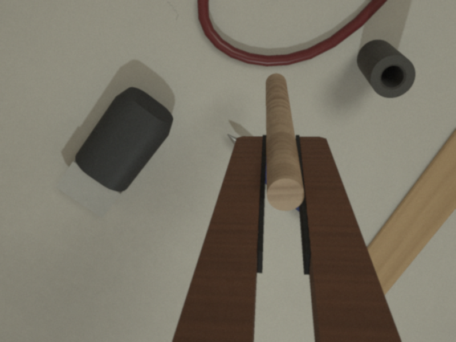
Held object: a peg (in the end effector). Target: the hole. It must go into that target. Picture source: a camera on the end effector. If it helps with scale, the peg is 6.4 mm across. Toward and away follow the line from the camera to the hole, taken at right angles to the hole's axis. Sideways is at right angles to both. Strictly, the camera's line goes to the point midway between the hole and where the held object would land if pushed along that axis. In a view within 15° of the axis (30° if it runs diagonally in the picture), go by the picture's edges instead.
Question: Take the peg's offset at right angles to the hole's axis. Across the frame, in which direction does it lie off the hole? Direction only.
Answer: left
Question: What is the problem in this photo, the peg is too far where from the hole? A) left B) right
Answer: A
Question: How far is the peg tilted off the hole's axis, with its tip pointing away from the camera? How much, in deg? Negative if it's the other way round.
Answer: -1
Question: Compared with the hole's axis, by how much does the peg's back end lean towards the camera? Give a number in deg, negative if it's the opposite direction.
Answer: -1
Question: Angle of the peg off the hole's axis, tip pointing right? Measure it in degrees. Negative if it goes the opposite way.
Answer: -1
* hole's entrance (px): (392, 77)
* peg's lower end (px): (275, 83)
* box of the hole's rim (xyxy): [381, 65, 404, 87]
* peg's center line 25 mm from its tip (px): (278, 109)
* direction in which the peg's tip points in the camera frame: [0.07, -0.44, 0.90]
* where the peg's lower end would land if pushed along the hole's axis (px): (275, 75)
